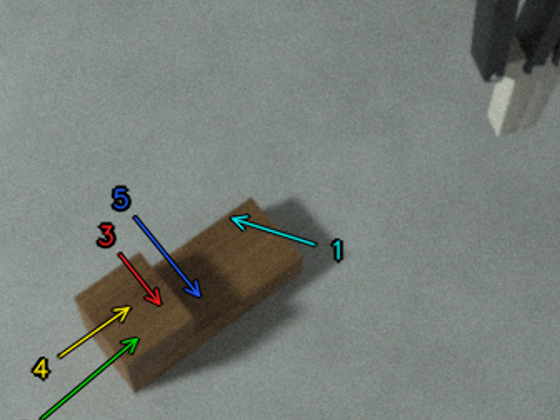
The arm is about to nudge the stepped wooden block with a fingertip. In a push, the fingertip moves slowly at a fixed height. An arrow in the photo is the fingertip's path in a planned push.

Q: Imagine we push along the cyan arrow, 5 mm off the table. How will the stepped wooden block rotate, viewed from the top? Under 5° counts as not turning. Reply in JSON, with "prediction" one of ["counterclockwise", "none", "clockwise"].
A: {"prediction": "counterclockwise"}
